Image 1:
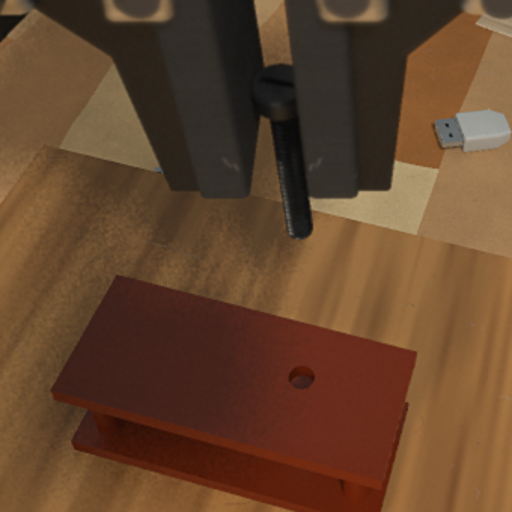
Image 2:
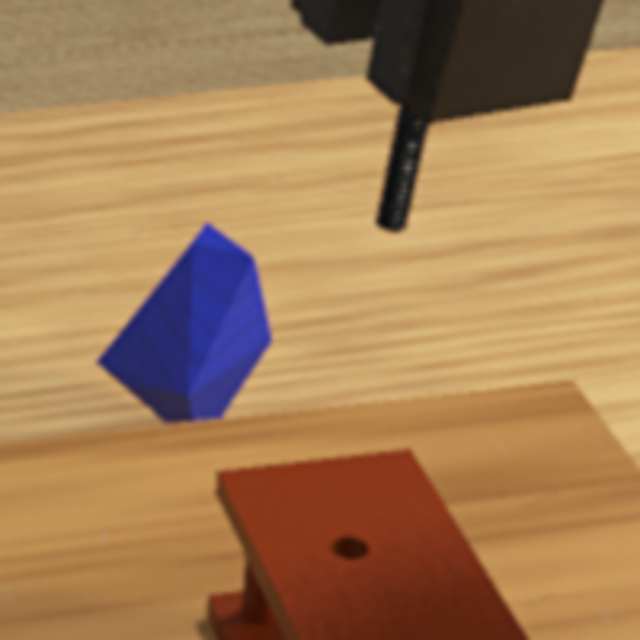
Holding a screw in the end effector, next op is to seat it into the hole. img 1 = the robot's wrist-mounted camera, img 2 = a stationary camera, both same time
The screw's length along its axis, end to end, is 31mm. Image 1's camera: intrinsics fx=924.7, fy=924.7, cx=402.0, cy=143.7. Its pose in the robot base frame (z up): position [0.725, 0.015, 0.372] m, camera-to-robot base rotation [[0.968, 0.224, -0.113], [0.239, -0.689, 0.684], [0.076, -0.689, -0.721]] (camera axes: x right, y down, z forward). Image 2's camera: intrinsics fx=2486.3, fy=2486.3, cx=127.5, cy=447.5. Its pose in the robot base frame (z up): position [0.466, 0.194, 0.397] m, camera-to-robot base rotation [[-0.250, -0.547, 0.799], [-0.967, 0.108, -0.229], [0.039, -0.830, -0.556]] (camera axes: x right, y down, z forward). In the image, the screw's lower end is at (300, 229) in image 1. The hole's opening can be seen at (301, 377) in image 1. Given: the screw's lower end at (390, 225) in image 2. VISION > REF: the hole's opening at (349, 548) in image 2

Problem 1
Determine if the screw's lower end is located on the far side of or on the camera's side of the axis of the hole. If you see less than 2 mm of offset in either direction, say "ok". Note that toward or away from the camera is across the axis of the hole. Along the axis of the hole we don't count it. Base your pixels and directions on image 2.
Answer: ok

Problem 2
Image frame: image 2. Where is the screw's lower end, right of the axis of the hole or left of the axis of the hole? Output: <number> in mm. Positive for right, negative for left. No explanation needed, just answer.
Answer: 0.6

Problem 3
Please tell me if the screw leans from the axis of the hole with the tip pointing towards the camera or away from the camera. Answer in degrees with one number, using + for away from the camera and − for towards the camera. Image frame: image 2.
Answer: 2
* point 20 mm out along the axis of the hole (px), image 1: (301, 317)
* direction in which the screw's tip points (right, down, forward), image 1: [0.00, 0.65, 0.76]
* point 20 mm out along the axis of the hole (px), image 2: (364, 412)
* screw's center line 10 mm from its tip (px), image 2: (406, 148)
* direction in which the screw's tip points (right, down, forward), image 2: [-0.12, 0.80, 0.59]
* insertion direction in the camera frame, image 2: [-0.04, 0.83, 0.56]
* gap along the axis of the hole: 45.1 mm
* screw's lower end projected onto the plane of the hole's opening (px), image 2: (355, 546)
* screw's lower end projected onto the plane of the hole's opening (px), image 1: (301, 381)

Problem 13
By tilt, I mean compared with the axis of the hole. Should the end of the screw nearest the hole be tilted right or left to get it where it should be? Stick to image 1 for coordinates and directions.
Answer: left

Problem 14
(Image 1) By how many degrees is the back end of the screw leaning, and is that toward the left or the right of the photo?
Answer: 5°, toward the left.

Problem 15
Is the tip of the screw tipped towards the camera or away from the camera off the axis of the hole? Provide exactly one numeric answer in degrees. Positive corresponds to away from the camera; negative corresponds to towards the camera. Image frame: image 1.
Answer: 3

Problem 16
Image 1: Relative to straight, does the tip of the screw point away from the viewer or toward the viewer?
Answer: away
